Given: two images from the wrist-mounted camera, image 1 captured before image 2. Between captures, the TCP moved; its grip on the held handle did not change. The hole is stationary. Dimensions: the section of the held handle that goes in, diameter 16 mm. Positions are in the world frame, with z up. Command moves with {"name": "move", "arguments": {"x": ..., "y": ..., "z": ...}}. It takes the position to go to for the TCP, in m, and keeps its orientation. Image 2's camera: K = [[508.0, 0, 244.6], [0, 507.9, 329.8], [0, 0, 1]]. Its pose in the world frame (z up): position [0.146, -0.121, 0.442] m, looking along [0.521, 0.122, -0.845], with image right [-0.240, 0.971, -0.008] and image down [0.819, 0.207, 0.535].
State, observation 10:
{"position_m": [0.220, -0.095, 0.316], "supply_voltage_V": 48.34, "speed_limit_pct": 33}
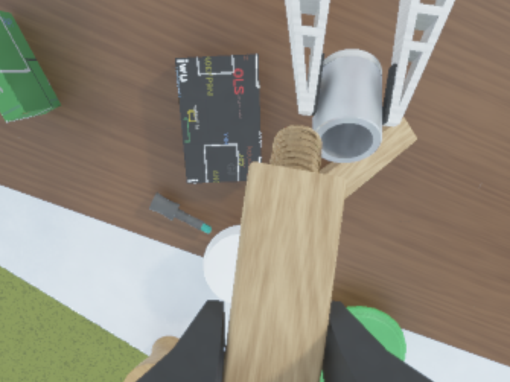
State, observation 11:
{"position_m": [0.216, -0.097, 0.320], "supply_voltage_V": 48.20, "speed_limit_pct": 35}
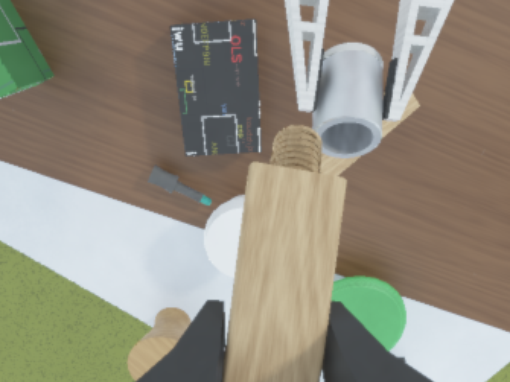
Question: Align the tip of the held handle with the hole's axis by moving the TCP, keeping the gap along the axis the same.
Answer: {"name": "move", "arguments": {"x": 0.216, "y": -0.080, "z": 0.318}}

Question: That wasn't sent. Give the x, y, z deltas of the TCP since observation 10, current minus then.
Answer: [-0.004, -0.002, 0.004]
